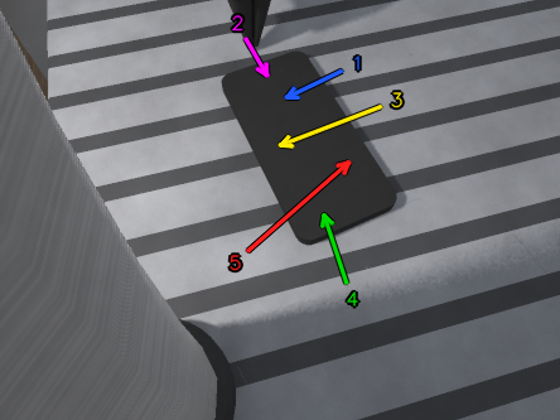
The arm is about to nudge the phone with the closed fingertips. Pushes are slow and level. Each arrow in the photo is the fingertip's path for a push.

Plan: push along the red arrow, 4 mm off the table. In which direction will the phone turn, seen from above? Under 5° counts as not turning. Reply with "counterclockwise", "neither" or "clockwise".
counterclockwise
